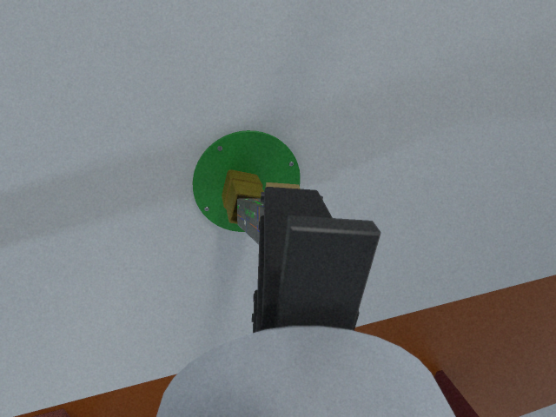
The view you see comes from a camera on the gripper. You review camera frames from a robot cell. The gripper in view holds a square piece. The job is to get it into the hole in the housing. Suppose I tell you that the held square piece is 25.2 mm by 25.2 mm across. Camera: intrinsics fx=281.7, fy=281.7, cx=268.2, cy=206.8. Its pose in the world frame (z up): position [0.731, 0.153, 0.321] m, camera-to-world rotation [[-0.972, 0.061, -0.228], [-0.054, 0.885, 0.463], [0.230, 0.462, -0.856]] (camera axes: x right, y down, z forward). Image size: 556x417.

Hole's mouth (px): (248, 210)
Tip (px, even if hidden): (249, 211)
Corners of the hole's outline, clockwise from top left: (237, 195), (265, 200), (258, 224), (231, 220)
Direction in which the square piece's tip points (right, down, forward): [-0.26, -0.08, 0.96]
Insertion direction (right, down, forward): [-0.23, -0.46, 0.86]
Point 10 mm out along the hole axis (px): (250, 215)
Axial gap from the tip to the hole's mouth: 6.9 mm
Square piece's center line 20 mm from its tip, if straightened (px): (253, 221)
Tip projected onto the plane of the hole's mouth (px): (248, 208)
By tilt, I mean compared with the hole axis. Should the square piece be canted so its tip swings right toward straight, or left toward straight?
Right
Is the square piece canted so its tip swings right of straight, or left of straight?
Left
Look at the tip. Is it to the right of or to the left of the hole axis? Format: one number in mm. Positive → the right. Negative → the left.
1.1
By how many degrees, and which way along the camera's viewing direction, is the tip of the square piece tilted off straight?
21° away from the camera
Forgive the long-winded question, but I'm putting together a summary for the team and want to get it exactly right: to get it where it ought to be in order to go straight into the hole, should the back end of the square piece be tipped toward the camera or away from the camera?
Away
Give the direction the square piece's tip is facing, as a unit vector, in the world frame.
[0.03, 0.38, -0.92]
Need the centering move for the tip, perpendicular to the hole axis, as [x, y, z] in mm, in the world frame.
[0.3, 2.8, 0.0]
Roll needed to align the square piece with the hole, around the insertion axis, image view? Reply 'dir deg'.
cw 11
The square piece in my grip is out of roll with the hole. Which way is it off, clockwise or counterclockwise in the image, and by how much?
Counterclockwise, by 11°.
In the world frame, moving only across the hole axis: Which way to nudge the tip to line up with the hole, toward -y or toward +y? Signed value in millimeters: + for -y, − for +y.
-2.8
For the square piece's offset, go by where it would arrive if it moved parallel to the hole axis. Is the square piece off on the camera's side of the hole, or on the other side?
the camera's side
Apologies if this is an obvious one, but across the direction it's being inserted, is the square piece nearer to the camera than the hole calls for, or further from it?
nearer
